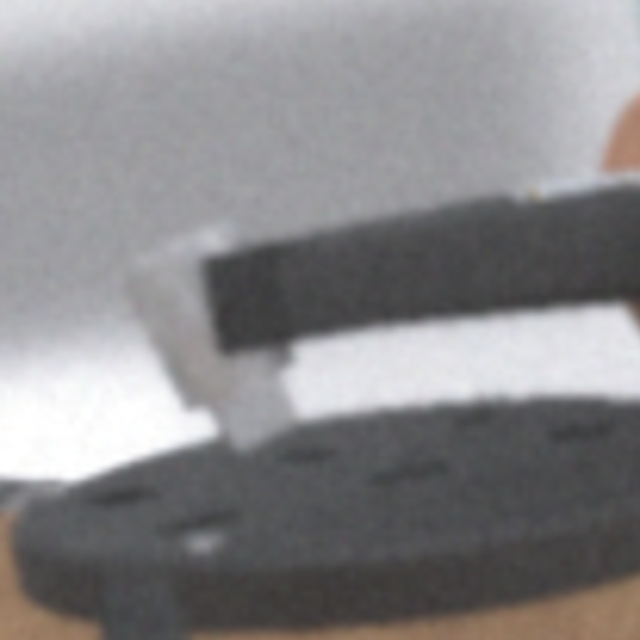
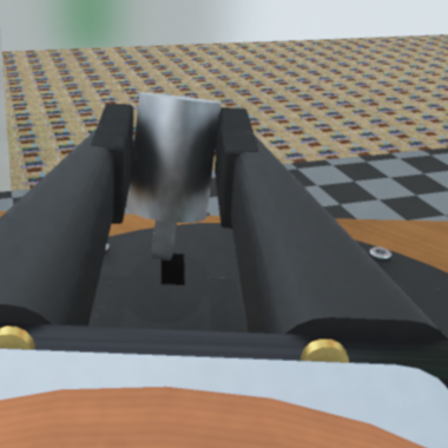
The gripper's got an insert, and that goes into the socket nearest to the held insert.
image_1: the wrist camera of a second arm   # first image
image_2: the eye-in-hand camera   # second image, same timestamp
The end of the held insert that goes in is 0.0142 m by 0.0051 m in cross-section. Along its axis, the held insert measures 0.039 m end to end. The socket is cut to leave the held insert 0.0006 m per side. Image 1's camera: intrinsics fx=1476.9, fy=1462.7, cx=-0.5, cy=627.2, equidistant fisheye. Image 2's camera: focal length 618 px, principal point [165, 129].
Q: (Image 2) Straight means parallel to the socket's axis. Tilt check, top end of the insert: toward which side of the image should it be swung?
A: Left

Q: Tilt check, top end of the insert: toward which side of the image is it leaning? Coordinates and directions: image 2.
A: Right

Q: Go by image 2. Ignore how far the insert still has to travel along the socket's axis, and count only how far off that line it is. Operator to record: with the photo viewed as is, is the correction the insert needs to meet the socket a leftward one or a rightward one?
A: Rightward

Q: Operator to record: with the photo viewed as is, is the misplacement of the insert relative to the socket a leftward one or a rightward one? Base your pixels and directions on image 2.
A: Leftward

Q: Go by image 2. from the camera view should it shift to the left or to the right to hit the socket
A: to the right

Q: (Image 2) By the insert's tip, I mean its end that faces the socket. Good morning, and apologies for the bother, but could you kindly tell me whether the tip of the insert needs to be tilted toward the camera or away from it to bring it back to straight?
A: Away

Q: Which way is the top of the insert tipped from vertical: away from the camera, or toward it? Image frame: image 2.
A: away

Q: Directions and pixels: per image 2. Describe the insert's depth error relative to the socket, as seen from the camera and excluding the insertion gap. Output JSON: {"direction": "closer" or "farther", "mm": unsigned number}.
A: {"direction": "closer", "mm": 14}

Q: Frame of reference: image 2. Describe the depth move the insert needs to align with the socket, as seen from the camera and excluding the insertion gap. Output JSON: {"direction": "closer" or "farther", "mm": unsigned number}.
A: {"direction": "farther", "mm": 14}

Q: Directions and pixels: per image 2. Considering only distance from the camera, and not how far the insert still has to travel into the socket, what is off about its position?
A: It is too close to the camera
